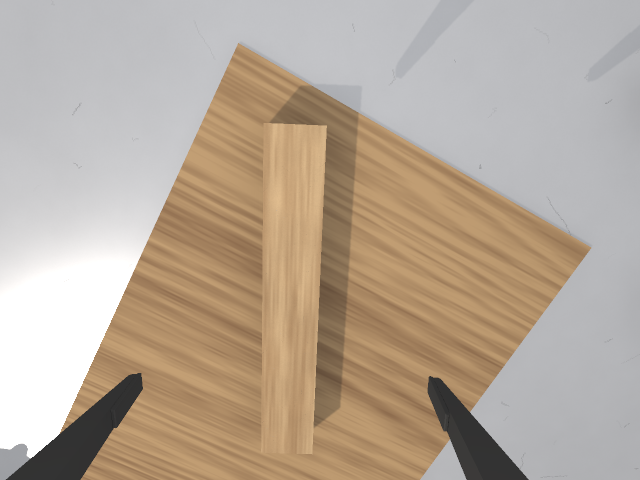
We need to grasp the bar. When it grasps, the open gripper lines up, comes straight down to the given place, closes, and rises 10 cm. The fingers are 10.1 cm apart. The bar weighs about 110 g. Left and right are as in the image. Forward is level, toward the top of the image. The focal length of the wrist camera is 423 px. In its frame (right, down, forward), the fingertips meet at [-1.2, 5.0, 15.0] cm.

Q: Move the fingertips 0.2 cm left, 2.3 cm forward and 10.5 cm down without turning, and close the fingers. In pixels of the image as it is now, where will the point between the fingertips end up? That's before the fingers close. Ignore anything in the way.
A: [293, 241]

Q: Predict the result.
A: The fingers miss it, and close on air.

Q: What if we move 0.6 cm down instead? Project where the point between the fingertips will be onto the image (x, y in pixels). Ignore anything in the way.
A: [285, 373]

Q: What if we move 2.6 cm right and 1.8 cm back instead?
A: [358, 424]
